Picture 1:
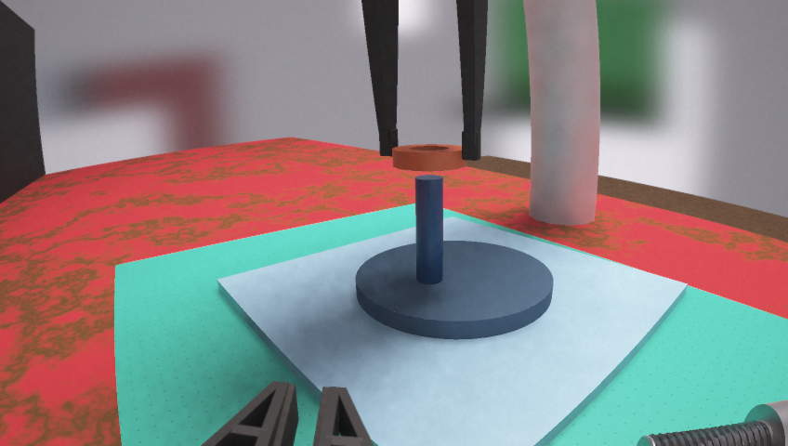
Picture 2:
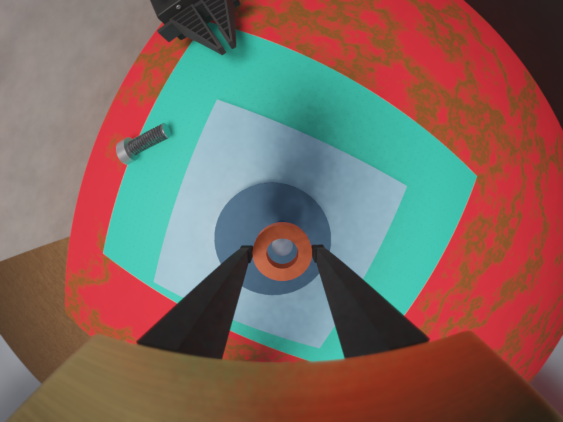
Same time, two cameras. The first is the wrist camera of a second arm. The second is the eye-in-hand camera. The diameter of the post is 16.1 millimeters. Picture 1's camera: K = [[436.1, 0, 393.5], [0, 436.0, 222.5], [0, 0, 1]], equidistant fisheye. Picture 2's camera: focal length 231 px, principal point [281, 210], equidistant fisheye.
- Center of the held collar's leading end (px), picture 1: [429, 165]
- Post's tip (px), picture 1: [429, 177]
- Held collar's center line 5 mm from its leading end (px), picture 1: [429, 156]
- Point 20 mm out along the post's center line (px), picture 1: [428, 142]
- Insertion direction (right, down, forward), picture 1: [0.03, 0.96, 0.29]
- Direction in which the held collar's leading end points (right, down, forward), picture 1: [0.03, 0.96, 0.28]
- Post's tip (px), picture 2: [282, 245]
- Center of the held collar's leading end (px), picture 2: [282, 249]
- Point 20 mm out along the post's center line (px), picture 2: [282, 254]
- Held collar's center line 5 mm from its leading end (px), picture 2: [282, 251]
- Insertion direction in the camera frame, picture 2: [0.00, -0.14, 0.99]
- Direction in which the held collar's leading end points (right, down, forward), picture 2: [0.00, -0.15, 0.99]
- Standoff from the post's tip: 6.8 mm
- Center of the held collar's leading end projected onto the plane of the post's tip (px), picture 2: [282, 246]
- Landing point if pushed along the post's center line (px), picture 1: [429, 176]
